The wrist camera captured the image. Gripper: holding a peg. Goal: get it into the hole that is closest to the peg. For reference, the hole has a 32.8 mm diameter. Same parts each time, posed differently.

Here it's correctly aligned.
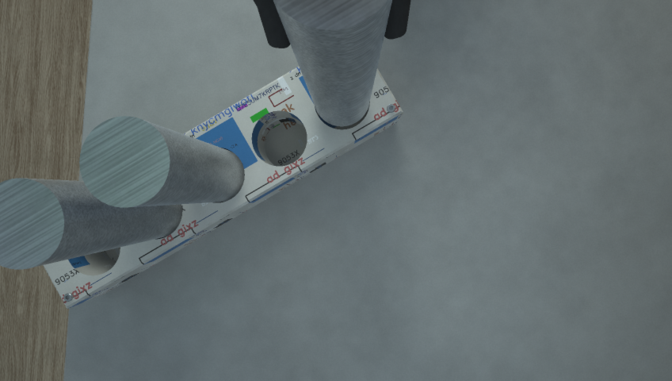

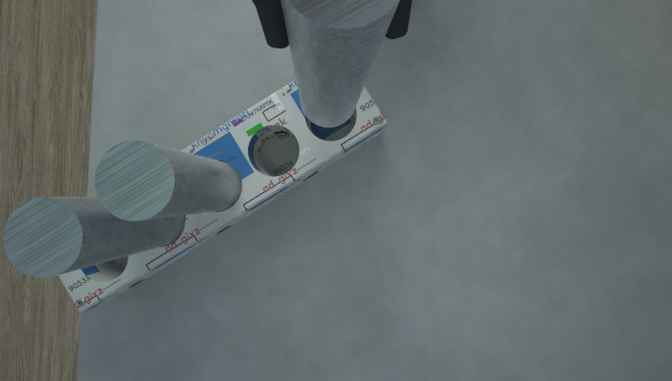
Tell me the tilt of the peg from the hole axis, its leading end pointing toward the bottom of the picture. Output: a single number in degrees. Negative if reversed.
0

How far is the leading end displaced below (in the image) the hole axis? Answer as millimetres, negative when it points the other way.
-3.6

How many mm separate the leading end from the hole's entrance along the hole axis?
Can't tell exactly from nearly end-on: about 12 to 40 mm. A side view would help.

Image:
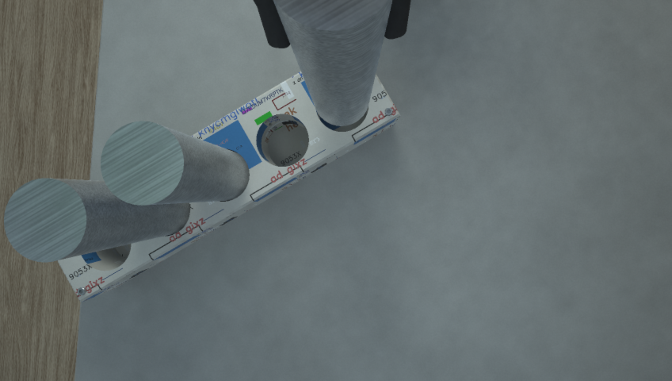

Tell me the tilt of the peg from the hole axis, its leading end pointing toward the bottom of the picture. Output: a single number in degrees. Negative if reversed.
0

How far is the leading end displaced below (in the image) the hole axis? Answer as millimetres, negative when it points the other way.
0.3

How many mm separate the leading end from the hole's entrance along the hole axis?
Can't tell exactly from nearly end-on: about 5 to 33 mm. A side view would help.
